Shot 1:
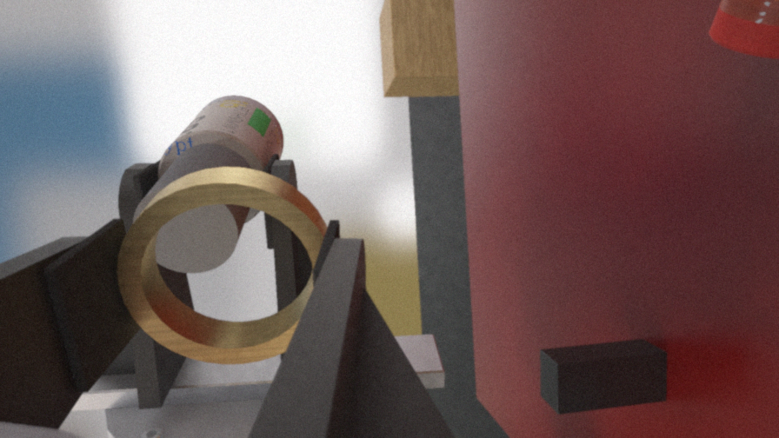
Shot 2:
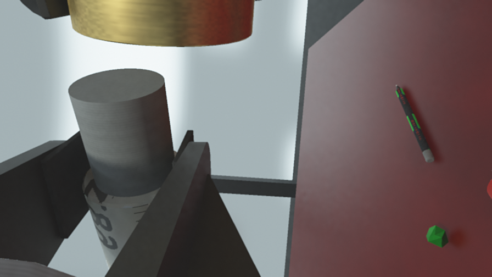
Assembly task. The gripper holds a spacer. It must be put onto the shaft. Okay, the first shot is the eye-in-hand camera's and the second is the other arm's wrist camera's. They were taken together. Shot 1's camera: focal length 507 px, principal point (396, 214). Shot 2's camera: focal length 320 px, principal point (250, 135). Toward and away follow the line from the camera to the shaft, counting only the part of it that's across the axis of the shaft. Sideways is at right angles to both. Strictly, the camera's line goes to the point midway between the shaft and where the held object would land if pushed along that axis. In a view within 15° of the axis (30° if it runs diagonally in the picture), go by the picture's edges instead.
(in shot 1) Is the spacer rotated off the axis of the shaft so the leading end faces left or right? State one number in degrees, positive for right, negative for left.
-1
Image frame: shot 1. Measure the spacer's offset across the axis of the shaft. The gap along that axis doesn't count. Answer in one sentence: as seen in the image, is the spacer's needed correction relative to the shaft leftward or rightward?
Its needed correction is leftward.
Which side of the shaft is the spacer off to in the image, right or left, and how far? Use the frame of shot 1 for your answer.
Right, 10.9 mm
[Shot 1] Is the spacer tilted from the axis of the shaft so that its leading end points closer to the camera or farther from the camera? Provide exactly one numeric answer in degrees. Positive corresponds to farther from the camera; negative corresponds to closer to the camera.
5
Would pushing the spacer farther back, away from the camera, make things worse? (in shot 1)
No
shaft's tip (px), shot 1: (186, 231)
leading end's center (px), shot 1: (236, 257)
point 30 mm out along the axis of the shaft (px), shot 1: (133, 323)
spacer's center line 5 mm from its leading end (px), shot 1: (233, 270)
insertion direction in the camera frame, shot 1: [-0.09, -0.45, 0.89]
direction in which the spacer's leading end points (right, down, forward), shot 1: [-0.15, -0.39, 0.91]
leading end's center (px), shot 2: (167, 28)
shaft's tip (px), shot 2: (118, 83)
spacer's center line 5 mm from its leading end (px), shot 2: (166, 3)
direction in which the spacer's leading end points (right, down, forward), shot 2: [-0.07, 0.89, 0.46]
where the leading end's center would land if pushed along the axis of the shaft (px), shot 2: (174, 83)
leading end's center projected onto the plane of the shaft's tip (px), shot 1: (248, 226)
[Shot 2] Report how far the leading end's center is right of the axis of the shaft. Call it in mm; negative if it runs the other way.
12.3
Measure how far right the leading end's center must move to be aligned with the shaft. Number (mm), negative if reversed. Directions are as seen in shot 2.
-12.3
